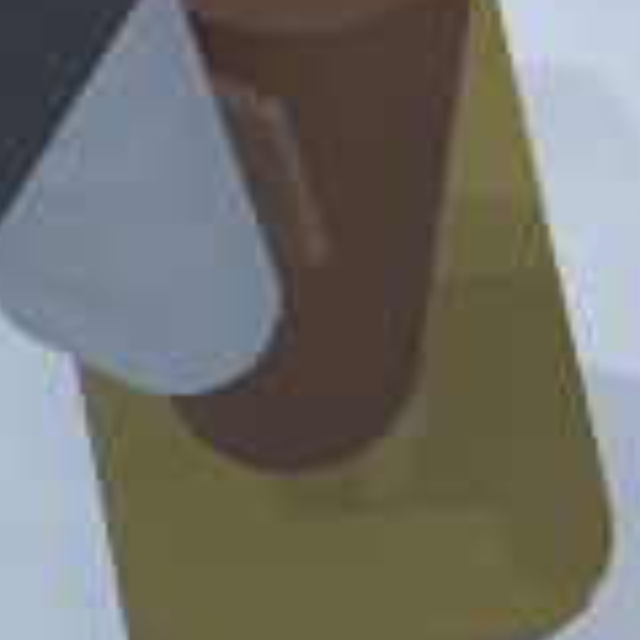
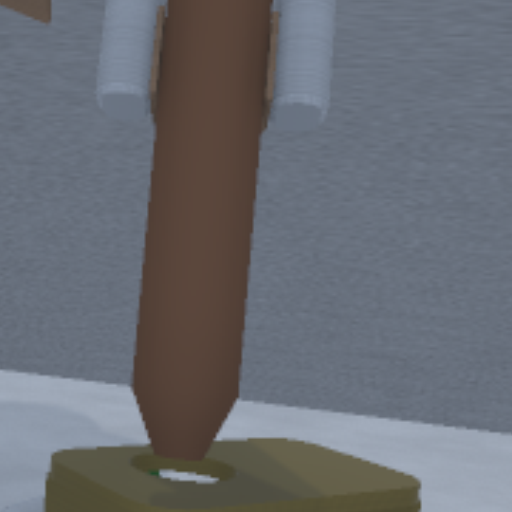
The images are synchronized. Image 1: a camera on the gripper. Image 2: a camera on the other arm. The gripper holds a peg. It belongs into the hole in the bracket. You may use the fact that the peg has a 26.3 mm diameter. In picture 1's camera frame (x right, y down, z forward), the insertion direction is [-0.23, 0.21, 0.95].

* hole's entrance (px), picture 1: (313, 400)
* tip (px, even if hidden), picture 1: (290, 396)
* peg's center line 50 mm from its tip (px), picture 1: (287, 227)
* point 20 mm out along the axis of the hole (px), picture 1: (333, 351)
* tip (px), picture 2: (178, 456)
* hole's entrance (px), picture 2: (183, 466)
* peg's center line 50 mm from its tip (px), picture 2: (196, 254)
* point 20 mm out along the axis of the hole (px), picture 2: (190, 385)
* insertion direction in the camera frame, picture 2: [-0.08, 0.99, 0.06]
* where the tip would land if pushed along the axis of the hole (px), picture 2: (177, 463)
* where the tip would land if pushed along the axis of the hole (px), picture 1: (289, 400)
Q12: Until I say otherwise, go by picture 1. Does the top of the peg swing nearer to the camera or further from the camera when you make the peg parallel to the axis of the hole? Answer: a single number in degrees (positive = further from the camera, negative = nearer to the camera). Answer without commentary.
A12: -1
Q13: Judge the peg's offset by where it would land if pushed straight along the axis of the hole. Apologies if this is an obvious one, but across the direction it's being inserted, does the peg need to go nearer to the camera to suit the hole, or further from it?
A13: further
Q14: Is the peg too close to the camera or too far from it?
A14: Too close
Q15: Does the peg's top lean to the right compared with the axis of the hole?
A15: no
